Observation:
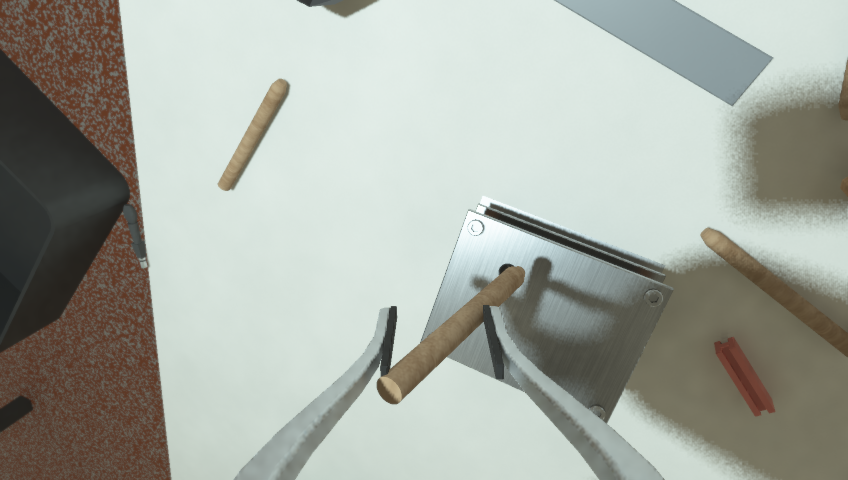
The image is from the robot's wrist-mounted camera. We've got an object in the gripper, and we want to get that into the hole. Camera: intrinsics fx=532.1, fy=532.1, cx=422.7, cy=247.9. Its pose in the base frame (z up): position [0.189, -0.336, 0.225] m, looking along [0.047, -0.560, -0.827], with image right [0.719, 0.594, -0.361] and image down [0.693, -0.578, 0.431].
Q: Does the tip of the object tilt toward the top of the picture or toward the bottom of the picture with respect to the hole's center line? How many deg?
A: up, 10 degrees
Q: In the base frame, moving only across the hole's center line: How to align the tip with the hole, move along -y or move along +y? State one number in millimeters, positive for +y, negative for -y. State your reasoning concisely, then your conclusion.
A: Move right ≈ -7.4 mm, along [0.71, 0.69, -0.09]
Move toward the bottom of the picture ≈ 7.1 mm, along [0.69, -0.68, 0.26]
y: -7.4 × 0.69 + 7.1 × -0.68 = -9.9 mm
So: -9.9
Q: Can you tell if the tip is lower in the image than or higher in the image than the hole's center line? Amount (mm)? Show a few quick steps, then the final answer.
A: Tip at (519, 272), hole at (507, 272)
Gap along the axis ≈ 26.8 mm
Pushed straight in, it lands at (527, 256)
Its miss has a component of 17.6 px toward the top of the picture
Scale that way ≈ 2.46 px/mm
Offset = 17.6 / 2.46 = 7.2 mm
So: higher, 7.2 mm
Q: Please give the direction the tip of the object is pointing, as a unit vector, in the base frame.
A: [0.20, 0.08, -0.98]
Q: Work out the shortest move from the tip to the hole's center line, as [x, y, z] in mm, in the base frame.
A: [-0.4, -9.9, 2.5]
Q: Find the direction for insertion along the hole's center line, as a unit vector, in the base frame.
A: [0.12, -0.25, -0.96]
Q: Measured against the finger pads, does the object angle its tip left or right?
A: right
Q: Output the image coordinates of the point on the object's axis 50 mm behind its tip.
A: (445, 339)
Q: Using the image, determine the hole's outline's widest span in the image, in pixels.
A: 19 px
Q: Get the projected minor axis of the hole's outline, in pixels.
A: 18 px
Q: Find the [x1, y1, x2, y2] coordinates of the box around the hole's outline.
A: [498, 263, 517, 281]
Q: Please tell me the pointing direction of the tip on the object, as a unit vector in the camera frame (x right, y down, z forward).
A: [0.54, -0.33, 0.77]
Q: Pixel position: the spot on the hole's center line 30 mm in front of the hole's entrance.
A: (496, 292)
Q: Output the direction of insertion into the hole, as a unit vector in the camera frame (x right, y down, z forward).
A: [0.29, -0.19, 0.94]
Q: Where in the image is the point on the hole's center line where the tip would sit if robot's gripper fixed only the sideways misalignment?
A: (497, 290)
